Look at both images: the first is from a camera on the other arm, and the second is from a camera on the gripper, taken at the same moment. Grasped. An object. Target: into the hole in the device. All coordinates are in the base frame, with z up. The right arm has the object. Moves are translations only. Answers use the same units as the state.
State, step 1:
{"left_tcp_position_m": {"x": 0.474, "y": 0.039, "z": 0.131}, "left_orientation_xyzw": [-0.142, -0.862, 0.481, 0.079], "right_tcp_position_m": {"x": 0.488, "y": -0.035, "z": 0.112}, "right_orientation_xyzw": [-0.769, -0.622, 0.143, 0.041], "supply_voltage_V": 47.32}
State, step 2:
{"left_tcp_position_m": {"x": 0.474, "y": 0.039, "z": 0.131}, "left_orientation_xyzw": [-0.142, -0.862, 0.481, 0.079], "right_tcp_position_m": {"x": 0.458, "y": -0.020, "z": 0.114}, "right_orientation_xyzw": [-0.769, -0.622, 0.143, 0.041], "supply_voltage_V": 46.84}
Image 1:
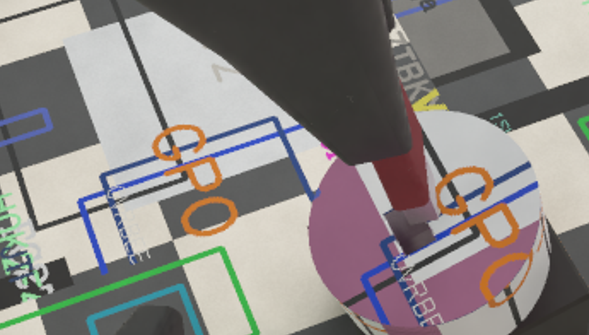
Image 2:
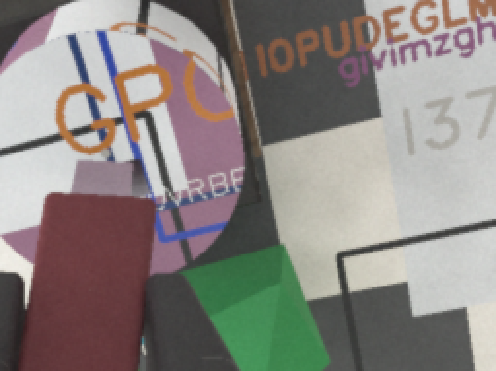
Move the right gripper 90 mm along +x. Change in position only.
{"x": 0.090, "y": 0.000, "z": 0.000}

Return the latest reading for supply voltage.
46.84 V

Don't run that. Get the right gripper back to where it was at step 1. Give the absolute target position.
{"x": 0.488, "y": -0.035, "z": 0.112}
